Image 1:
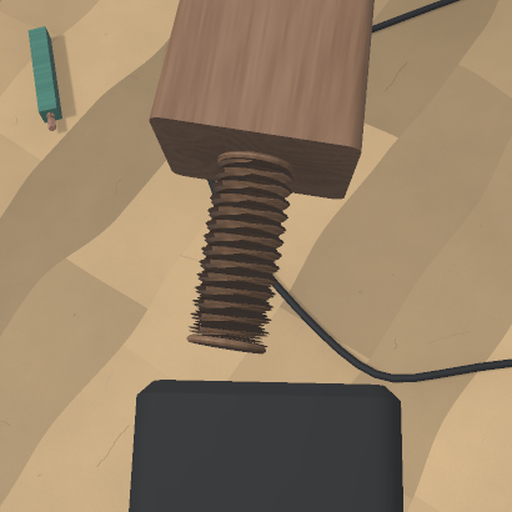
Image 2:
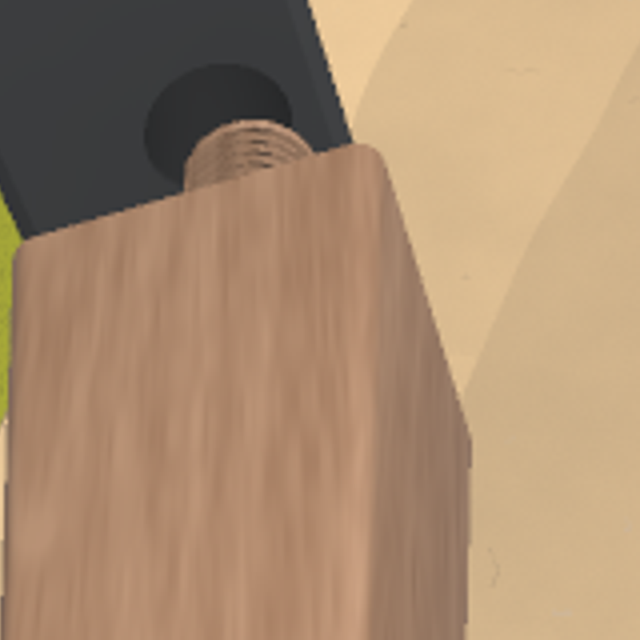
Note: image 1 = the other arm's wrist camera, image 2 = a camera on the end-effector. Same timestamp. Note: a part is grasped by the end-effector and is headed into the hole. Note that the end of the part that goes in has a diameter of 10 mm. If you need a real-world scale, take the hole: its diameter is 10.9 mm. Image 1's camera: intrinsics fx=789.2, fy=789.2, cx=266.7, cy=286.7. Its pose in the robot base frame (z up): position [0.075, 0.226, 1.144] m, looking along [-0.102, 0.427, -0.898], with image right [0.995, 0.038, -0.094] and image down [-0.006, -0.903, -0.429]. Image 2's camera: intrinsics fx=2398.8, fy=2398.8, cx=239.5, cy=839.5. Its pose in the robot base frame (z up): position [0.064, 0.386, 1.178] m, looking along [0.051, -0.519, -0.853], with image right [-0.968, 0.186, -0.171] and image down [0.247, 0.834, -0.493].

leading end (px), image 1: (225, 347)
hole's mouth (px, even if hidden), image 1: (235, 404)
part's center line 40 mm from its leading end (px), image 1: (277, 34)
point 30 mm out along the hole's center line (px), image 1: (243, 168)
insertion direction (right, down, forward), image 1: [-0.02, 0.96, -0.27]
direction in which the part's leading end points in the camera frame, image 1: [-0.16, 0.98, -0.13]
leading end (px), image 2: (253, 181)
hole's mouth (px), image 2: (218, 131)
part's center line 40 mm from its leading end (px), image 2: (243, 511)
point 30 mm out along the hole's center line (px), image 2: (288, 387)
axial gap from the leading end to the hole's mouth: 0.68 cm
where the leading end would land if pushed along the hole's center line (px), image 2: (238, 128)
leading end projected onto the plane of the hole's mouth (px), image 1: (223, 404)
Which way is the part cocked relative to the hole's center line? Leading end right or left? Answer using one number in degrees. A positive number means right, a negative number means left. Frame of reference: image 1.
-7
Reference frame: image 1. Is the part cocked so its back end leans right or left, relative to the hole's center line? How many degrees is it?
right, 7°
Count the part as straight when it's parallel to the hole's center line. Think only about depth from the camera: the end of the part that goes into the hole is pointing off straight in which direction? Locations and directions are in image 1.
Away from the camera
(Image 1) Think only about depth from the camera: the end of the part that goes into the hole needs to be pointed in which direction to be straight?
Toward the camera
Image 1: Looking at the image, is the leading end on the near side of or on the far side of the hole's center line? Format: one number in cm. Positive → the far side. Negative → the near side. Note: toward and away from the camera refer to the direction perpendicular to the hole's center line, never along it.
0.04
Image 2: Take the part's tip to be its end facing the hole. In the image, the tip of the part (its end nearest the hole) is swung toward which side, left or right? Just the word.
right
